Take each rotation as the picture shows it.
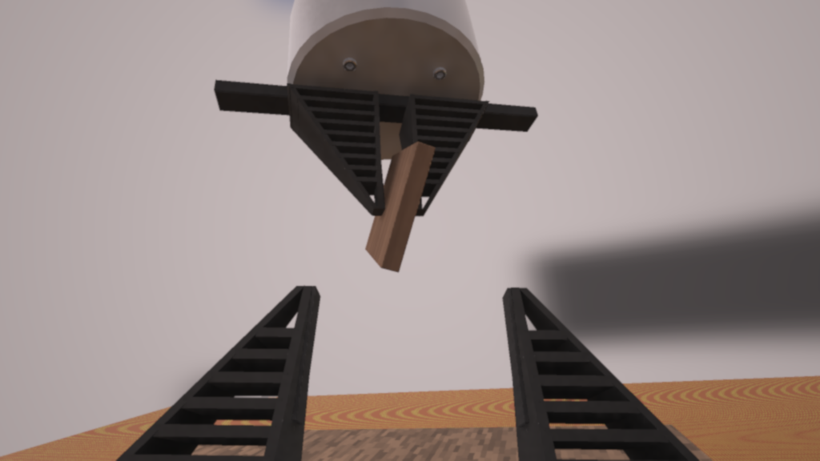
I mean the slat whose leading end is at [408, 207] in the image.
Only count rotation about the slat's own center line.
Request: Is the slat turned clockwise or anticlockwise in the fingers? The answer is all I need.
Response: Clockwise
